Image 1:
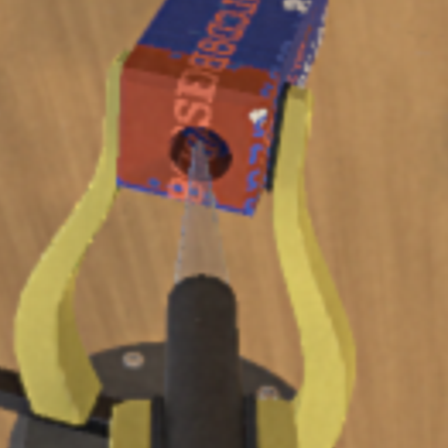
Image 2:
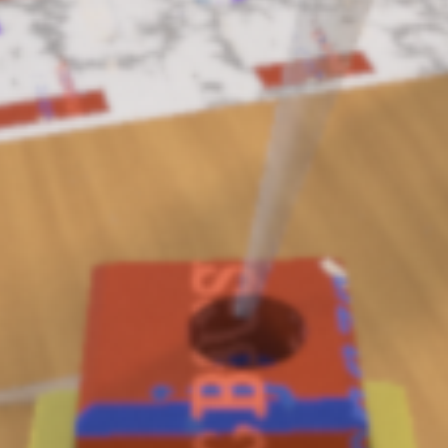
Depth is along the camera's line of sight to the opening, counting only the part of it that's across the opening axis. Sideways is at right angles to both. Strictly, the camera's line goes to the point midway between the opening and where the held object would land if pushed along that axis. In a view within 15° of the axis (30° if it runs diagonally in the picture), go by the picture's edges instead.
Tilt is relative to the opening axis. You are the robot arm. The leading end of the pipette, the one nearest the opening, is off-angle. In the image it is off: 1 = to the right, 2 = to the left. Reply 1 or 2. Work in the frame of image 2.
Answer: 2

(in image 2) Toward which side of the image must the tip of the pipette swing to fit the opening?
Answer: Right

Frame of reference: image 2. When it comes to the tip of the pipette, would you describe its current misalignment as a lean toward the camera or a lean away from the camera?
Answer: Toward

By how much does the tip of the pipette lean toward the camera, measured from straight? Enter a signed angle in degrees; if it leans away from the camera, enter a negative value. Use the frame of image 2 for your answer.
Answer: 9.4°

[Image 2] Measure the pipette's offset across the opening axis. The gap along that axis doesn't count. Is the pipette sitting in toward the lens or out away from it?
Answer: out

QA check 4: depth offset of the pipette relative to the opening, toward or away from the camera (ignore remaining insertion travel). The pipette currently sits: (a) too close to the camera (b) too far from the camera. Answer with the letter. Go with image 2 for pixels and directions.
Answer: b
